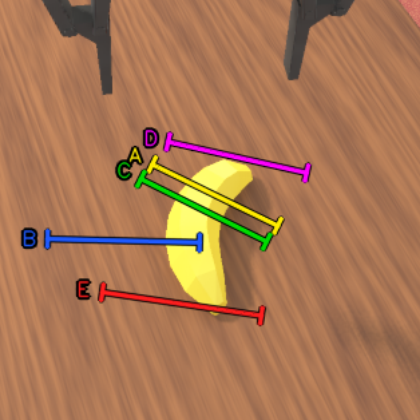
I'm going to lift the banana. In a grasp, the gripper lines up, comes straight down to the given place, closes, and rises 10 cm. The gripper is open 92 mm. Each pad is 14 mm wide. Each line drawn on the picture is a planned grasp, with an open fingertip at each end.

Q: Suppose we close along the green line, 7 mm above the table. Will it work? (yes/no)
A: yes
